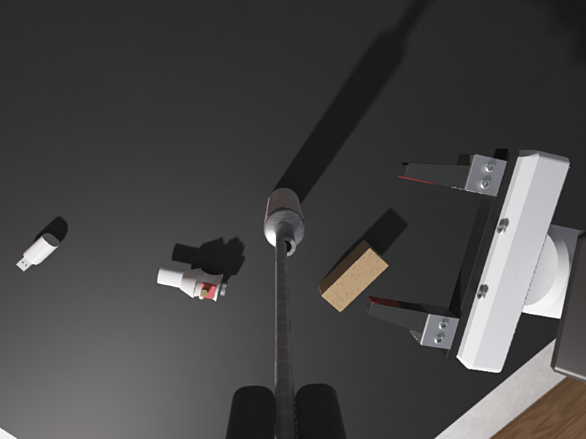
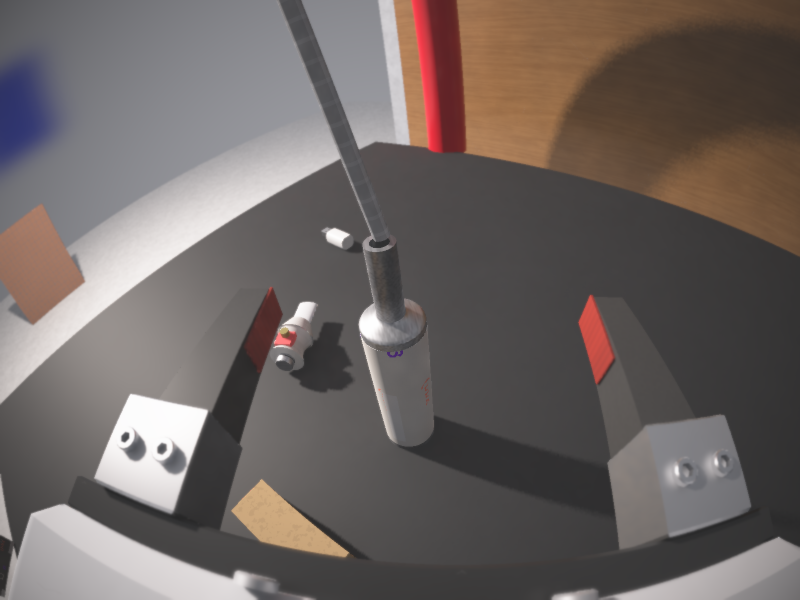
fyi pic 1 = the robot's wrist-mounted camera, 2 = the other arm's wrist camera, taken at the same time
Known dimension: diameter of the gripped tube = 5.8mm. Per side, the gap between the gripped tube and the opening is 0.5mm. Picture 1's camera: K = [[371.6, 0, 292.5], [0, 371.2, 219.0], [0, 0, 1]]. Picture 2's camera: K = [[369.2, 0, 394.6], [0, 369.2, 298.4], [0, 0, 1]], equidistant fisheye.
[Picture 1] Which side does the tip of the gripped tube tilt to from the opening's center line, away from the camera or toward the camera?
toward
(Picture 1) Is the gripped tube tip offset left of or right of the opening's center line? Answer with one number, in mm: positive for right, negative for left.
-2
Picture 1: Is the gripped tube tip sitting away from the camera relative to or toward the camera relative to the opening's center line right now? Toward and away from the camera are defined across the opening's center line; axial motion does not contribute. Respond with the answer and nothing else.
toward
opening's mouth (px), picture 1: (285,246)
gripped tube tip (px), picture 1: (281,245)
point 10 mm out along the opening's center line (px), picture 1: (285,252)
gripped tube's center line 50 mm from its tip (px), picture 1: (282,303)
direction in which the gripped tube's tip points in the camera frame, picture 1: [-0.04, -0.41, 0.91]
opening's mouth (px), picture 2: (379,242)
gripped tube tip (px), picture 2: (381,236)
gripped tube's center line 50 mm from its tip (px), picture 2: (324,90)
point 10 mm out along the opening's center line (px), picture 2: (374,215)
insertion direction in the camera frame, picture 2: [0.11, 0.75, 0.65]
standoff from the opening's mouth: 1 mm
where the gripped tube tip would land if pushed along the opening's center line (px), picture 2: (381,238)
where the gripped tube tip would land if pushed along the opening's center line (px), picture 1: (281,244)
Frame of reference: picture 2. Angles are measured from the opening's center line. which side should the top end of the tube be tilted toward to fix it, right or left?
right
